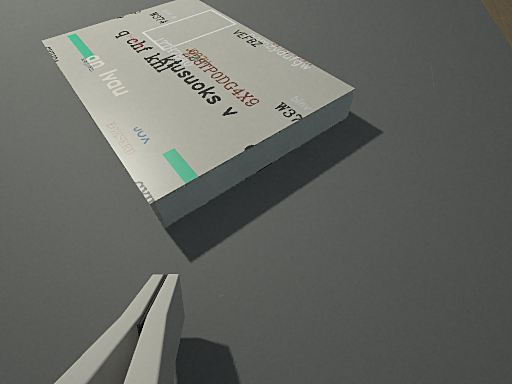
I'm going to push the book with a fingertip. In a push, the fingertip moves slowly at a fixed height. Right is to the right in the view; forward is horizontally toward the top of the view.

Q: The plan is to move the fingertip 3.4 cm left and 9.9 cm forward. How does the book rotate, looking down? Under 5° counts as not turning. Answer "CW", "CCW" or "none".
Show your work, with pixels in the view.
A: The push goes from (169, 297) to (142, 125).
In the view, it goes mostly up.
The center of mass is at (181, 76). Projected to the push's height, it's at (180, 71).
The push's line passes left of the center of mass.
Pushing up, left of the center of mass, turns it clockwise.
Answer: CW

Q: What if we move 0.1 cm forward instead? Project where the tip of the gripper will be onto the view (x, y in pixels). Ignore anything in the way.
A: (169, 295)

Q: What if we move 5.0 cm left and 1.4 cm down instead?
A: (59, 308)
